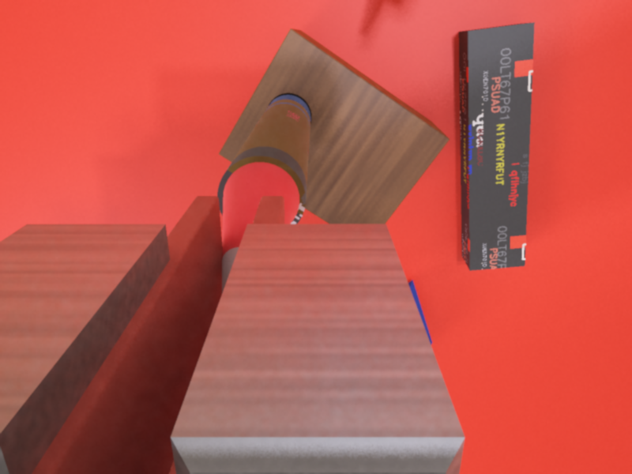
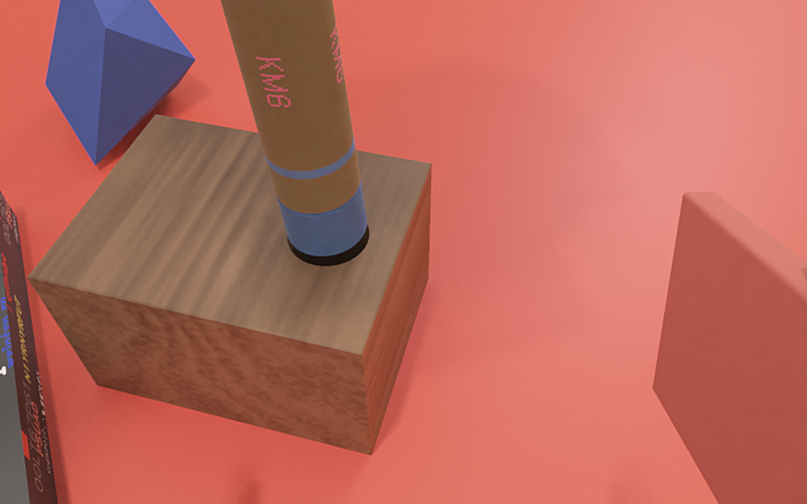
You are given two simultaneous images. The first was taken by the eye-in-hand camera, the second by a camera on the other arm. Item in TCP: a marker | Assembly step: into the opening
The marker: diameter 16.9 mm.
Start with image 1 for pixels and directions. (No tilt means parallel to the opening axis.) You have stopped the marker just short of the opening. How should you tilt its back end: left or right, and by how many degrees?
Left, 3°
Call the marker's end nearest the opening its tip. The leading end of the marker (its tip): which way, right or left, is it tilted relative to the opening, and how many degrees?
Left, 3°
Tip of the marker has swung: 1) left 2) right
1
